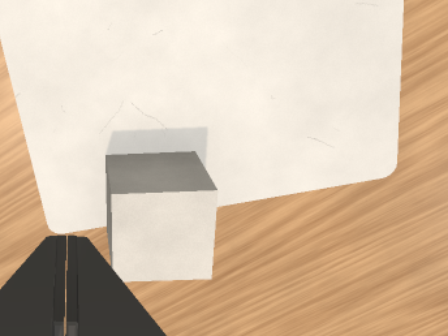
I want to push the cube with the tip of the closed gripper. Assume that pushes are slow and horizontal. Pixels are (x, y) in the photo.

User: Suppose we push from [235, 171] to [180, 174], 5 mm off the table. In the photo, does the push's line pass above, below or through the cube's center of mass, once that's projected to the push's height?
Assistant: Above it

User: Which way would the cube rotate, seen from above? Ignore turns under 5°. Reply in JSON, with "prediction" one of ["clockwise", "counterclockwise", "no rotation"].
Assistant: {"prediction": "counterclockwise"}
